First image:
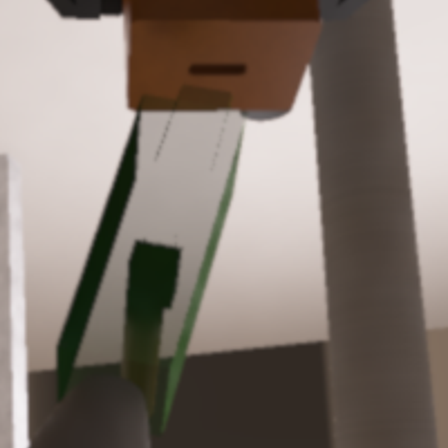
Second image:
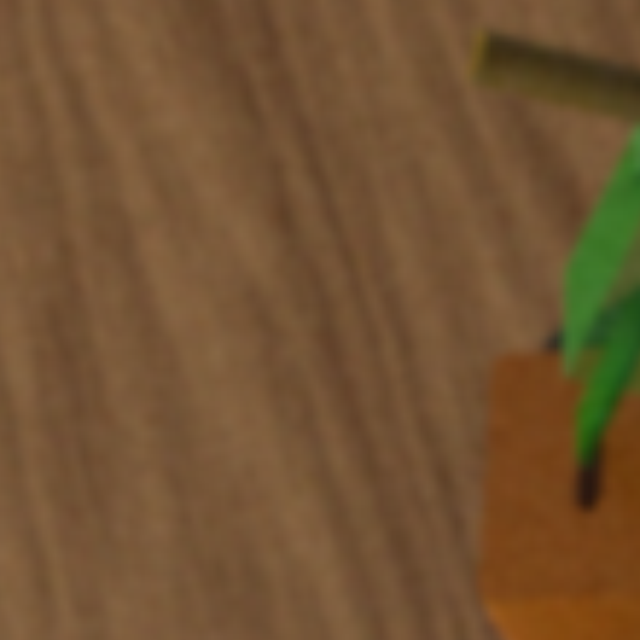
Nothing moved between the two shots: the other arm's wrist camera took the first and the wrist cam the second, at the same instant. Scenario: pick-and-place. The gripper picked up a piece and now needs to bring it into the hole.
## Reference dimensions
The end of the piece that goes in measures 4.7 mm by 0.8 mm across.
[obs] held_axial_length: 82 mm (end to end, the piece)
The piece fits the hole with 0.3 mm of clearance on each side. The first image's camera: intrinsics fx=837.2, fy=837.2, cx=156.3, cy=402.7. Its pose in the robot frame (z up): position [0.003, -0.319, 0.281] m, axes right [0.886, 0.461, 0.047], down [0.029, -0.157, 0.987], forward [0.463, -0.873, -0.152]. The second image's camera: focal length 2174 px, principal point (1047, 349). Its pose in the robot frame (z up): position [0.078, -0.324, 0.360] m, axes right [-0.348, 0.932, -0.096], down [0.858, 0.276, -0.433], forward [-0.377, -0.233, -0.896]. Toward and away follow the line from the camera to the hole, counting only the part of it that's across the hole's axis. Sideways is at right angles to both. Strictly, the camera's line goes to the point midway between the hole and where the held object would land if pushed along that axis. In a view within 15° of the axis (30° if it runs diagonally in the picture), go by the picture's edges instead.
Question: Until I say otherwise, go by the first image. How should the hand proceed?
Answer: Tilt the piece's back end 10° right and 29° farther from the camera, pivoting on its tip. Move the piece 1 mm right. Then push it straight in.
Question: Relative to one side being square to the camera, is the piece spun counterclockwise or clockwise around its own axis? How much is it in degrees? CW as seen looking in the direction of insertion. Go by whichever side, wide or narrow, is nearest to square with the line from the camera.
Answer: 10° counterclockwise
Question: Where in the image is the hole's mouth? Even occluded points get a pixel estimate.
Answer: (217, 69)
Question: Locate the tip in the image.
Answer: (206, 92)
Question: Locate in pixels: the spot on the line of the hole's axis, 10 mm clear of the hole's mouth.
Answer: (225, 165)
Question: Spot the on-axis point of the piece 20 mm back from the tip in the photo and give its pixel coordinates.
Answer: (166, 218)
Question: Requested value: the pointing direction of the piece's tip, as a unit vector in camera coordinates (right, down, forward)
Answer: [0.19, -0.72, 0.66]
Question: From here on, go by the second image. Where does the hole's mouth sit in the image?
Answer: (589, 470)
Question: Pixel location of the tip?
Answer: (583, 436)
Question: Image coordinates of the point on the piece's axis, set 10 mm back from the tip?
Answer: (634, 331)
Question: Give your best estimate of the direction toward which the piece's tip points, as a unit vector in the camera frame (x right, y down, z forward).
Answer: [-0.43, 0.64, 0.64]
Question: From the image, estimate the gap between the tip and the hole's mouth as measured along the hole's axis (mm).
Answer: 2
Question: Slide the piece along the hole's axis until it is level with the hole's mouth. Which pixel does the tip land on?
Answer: (589, 452)
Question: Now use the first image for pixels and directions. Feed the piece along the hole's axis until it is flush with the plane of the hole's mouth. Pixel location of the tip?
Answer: (205, 69)
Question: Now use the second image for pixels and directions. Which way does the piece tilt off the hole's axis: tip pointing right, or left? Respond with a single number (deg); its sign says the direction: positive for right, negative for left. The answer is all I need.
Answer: -30
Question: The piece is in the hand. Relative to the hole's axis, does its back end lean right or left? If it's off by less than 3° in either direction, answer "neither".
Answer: right
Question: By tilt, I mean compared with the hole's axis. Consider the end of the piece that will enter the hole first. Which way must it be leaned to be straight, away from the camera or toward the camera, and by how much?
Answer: Away from the camera, 5°
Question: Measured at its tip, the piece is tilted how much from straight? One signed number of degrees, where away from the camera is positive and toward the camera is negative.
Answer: -5°
